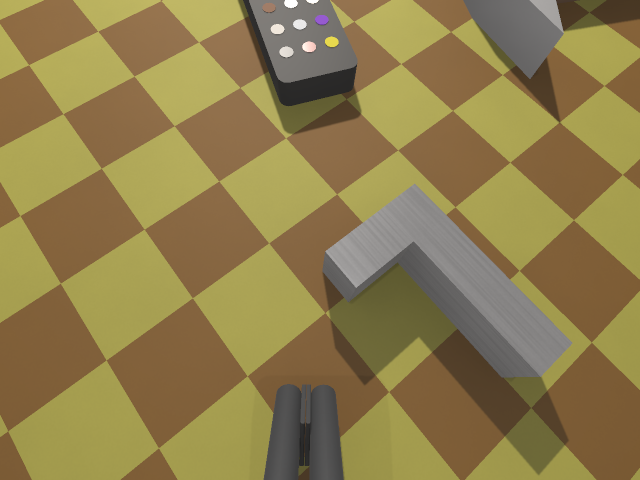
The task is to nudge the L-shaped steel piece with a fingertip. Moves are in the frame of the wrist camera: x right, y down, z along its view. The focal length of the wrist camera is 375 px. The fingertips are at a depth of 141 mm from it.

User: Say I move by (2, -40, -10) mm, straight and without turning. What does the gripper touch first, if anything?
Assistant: Nothing
